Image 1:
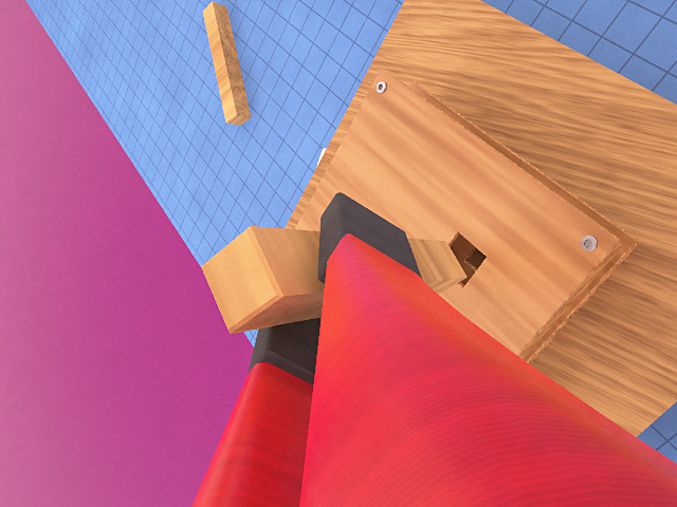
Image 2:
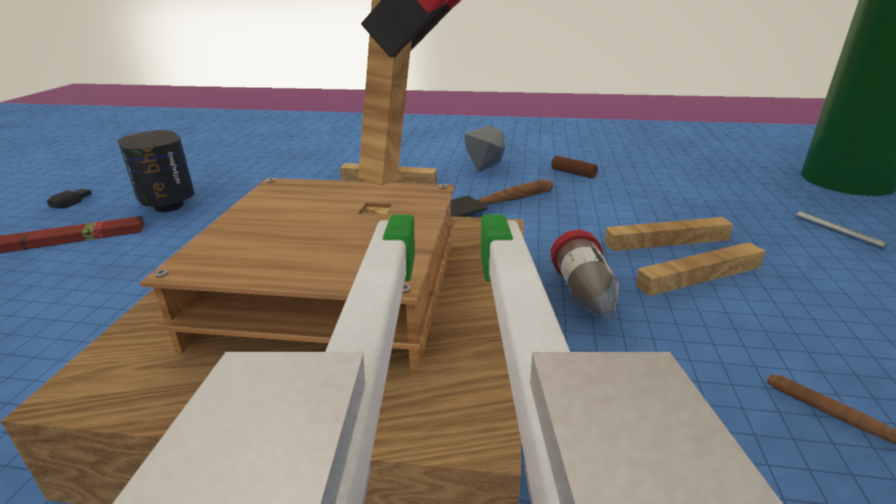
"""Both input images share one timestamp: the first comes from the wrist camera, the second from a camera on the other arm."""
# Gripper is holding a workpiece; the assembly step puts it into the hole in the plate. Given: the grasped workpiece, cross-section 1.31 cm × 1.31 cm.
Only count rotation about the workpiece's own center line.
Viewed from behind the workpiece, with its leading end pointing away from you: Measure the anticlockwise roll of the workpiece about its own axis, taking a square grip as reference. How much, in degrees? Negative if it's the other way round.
-19

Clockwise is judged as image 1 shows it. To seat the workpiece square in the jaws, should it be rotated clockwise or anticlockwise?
anticlockwise

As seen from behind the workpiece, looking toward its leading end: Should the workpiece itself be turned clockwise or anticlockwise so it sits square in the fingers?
anticlockwise
